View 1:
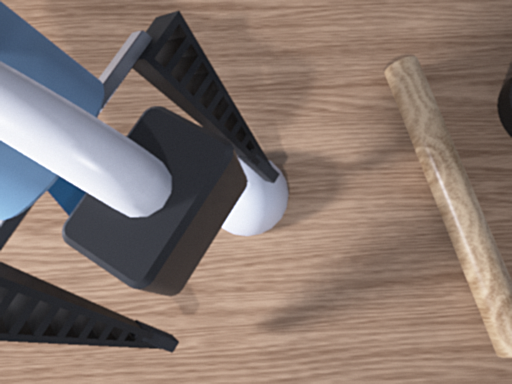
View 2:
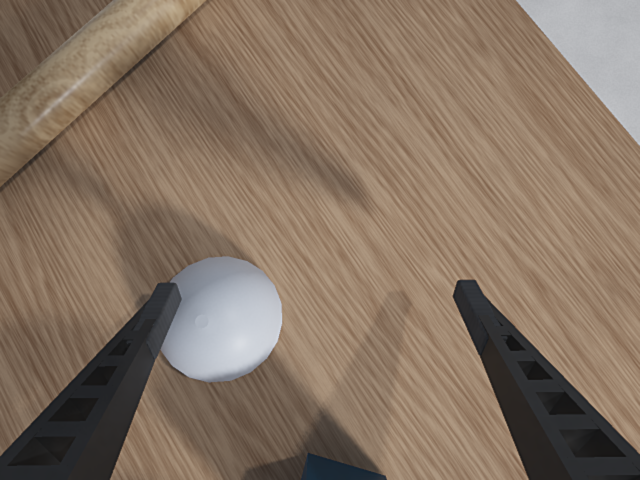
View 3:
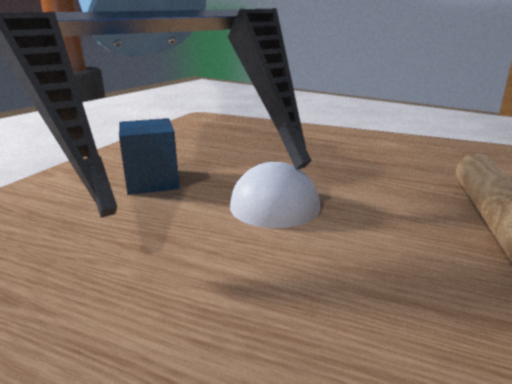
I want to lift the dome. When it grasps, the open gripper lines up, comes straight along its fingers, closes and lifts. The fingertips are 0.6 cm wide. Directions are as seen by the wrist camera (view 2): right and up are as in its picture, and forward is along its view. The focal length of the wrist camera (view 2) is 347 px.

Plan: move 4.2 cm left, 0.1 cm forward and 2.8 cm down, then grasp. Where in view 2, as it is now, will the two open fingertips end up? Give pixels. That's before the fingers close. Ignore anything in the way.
(69, 365) and (342, 361)

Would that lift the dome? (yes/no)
no
